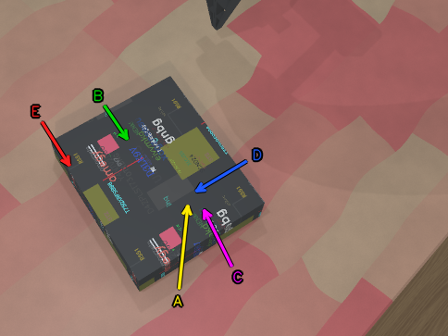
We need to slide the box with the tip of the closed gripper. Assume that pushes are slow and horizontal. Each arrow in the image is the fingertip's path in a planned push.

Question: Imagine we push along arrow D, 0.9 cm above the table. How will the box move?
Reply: It slides, and turns clockwise by about 10° (seen from above).
